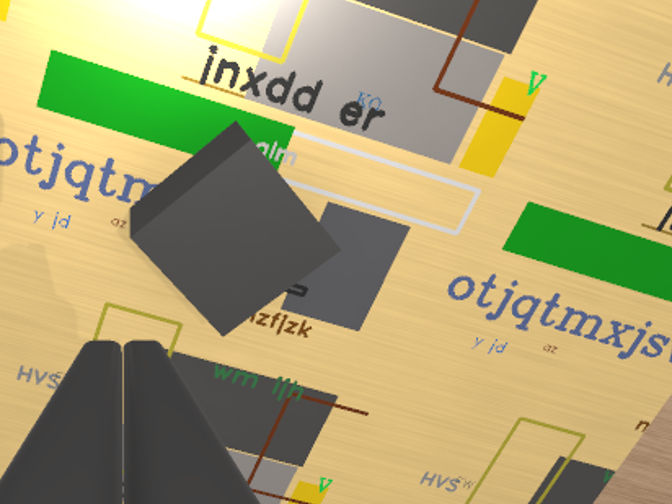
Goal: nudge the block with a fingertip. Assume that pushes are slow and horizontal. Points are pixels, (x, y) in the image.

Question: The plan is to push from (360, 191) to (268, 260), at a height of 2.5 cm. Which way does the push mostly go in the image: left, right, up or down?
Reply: left

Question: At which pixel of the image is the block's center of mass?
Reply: (229, 228)

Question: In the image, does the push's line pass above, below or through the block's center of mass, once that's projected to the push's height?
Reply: Below it

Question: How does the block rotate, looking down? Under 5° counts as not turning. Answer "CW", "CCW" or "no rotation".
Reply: CW
